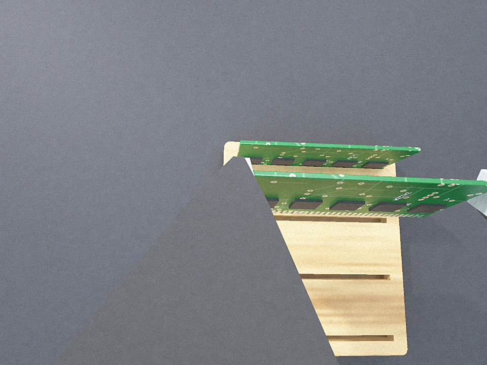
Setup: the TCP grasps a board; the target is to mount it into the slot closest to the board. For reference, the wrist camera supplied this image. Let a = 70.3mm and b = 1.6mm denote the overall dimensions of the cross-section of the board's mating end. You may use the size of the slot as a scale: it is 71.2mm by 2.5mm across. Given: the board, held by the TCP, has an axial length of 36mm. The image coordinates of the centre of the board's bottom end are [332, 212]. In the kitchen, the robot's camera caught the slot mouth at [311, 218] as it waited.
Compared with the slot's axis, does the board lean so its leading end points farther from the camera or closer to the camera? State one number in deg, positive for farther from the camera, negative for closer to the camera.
-5
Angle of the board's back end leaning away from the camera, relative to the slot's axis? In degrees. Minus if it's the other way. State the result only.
+5
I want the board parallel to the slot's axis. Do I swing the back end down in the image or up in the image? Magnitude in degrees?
Down, 9°
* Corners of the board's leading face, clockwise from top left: [242, 207], [417, 213], [418, 217], [242, 212]
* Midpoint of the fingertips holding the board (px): [364, 180]
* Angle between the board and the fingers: 47°
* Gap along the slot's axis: 29 mm
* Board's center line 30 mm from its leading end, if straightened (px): [369, 203]
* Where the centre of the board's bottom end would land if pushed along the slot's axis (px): [310, 218]
